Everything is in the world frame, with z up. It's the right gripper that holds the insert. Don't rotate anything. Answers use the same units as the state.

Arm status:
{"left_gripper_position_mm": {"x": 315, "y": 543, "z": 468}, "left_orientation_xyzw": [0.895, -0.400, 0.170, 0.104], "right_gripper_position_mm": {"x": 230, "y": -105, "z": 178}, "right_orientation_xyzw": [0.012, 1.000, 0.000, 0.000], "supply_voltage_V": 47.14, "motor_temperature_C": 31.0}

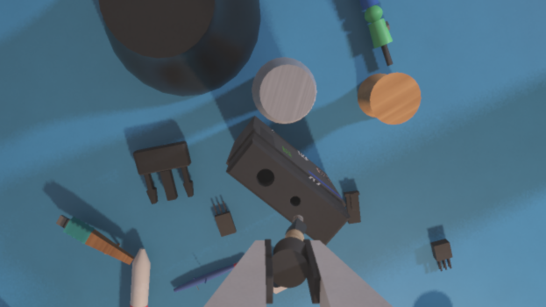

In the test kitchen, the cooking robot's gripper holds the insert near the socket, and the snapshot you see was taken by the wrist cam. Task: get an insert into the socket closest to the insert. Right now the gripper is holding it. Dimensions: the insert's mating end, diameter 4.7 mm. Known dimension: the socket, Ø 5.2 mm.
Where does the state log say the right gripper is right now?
{"x": 230, "y": -105, "z": 178}
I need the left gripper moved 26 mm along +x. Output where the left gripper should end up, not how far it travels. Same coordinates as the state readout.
{"x": 341, "y": 543, "z": 468}
